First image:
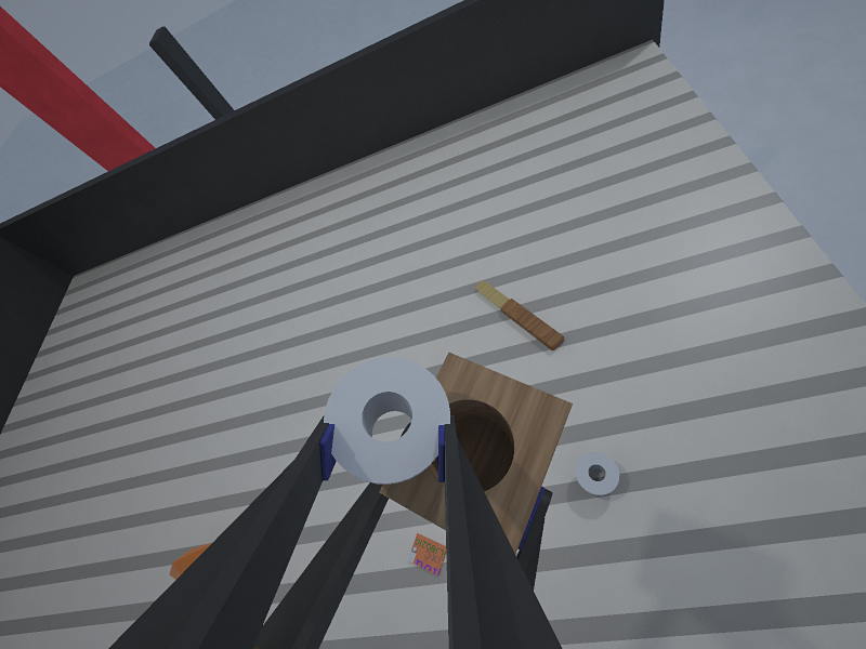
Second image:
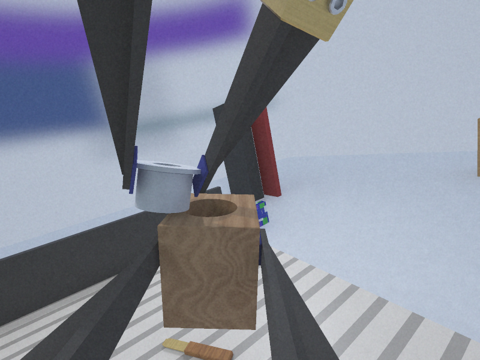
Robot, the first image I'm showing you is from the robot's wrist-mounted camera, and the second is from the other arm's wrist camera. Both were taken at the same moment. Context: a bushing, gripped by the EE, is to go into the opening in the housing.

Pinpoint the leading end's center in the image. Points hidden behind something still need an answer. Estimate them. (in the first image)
(393, 432)
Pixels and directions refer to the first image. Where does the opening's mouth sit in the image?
(467, 444)
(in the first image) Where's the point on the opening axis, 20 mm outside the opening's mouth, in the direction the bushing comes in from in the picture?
(461, 435)
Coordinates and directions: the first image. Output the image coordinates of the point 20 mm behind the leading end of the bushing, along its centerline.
(387, 416)
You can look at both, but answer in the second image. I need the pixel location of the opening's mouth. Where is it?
(210, 206)
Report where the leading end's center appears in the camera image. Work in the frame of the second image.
(162, 206)
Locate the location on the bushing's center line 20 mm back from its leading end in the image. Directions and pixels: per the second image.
(167, 165)
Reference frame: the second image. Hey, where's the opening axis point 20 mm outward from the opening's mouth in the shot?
(209, 168)
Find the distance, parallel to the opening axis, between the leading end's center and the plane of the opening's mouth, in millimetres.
2.2 mm
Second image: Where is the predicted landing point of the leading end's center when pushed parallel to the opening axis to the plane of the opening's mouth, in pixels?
(163, 210)
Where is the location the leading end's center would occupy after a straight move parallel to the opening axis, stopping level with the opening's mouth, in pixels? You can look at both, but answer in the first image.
(395, 433)
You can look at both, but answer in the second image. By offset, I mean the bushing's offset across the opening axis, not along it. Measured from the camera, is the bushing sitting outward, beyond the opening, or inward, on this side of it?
Inward
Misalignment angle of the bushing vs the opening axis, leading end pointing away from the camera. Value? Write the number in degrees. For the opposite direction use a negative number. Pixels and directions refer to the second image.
-5.4
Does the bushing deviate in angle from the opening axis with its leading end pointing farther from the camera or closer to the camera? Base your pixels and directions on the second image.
Closer
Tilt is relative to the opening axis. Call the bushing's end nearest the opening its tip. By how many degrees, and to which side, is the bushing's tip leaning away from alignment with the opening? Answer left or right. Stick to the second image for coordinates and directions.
8.1 degrees, left
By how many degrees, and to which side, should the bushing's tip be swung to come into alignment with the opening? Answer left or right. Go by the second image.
8.1 degrees, right
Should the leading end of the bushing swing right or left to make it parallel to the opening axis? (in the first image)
Right
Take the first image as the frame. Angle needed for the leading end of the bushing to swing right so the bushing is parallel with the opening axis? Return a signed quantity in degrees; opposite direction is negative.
9.1
